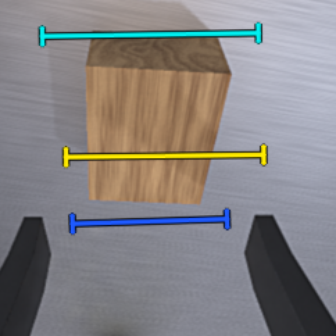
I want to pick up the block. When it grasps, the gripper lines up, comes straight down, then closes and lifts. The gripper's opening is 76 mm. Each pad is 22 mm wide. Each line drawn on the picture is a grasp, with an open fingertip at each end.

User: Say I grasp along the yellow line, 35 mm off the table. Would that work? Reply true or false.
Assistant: false
